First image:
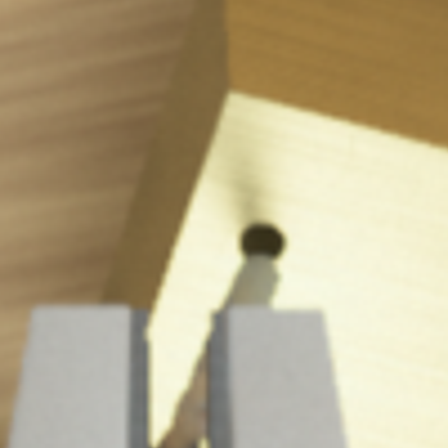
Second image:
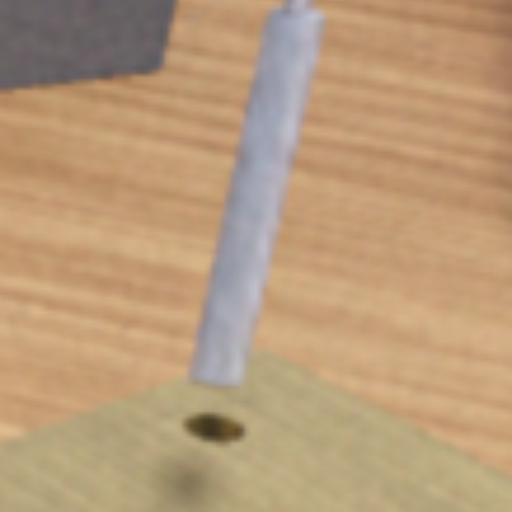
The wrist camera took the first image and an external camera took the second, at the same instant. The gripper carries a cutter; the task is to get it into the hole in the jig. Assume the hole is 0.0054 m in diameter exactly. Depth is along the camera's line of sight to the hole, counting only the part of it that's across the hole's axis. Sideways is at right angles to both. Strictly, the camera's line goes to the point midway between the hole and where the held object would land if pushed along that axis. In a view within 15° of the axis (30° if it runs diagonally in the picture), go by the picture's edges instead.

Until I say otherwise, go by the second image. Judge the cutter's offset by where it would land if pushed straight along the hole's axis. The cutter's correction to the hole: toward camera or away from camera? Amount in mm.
Away from camera, 1.0 mm.
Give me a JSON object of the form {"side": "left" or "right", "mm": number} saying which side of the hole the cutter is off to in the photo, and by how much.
{"side": "left", "mm": 0.9}
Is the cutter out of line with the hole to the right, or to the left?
left
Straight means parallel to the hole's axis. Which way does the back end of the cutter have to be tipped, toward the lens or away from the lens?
Toward the lens
